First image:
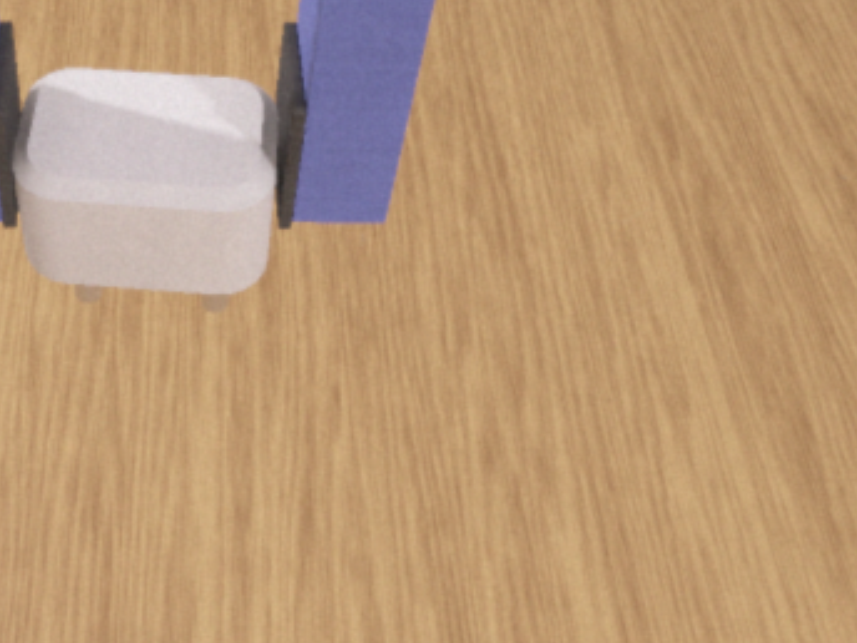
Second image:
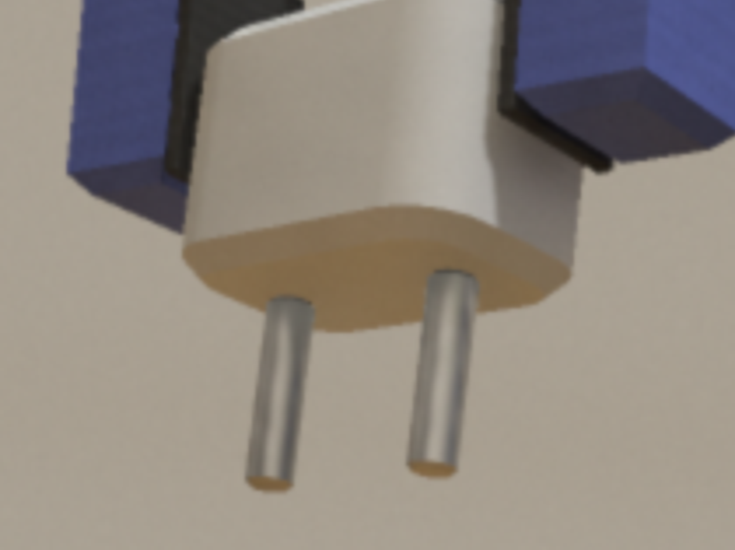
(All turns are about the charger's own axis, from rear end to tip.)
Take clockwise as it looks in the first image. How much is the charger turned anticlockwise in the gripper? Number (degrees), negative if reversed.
-6

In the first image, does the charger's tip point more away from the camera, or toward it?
Away

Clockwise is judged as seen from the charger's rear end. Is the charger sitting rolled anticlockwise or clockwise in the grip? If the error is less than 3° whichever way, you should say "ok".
Clockwise
